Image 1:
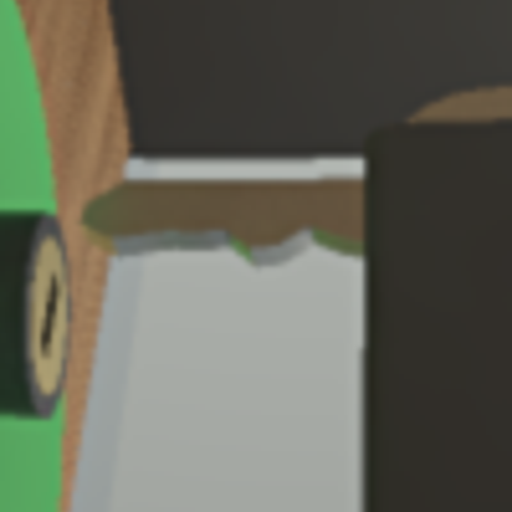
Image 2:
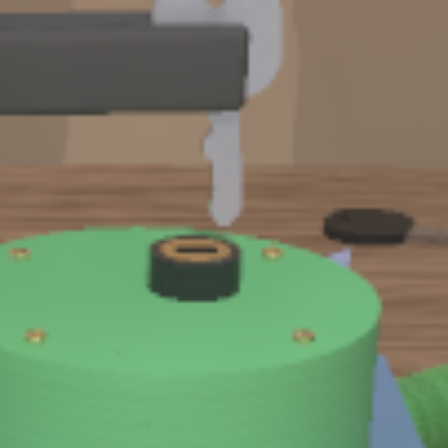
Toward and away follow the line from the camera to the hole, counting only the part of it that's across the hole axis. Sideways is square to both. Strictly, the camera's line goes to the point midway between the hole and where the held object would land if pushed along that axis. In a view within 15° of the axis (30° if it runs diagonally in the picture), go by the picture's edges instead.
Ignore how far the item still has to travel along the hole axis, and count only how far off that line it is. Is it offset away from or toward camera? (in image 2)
Away
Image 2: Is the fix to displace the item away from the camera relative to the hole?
No
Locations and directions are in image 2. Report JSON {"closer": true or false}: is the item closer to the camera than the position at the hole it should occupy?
{"closer": false}
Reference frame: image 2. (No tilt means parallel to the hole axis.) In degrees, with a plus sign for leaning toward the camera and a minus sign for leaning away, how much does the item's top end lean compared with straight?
-6°
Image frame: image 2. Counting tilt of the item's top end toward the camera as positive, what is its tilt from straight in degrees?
-6°
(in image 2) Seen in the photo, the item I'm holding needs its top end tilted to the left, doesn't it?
No
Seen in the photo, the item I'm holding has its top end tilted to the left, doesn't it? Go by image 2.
Yes
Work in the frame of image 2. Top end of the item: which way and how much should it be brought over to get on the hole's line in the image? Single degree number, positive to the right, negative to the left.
5°
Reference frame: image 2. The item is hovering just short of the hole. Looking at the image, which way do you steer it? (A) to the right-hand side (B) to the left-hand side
B
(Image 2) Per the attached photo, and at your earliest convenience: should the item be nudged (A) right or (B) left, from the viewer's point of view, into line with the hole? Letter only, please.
B
